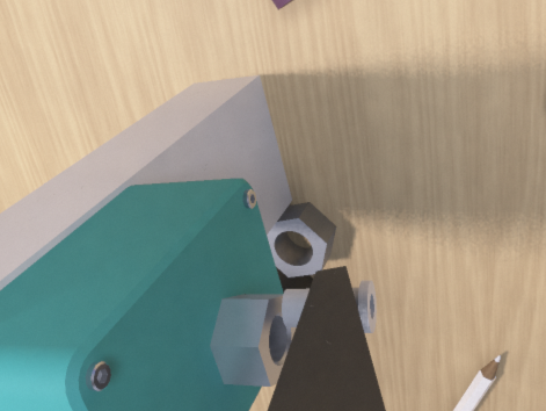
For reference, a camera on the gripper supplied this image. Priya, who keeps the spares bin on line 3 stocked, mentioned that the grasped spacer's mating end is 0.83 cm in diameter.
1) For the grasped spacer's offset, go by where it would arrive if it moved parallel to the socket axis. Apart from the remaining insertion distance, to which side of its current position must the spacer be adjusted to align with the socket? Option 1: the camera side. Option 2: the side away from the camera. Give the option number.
2
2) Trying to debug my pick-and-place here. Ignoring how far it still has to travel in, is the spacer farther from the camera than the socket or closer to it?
Closer
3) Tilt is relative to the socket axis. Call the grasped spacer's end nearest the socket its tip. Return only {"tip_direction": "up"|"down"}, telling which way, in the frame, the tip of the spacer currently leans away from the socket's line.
{"tip_direction": "down"}
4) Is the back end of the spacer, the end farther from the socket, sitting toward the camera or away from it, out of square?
Away from it
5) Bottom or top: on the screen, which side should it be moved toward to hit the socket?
bottom
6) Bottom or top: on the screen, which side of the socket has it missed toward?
top
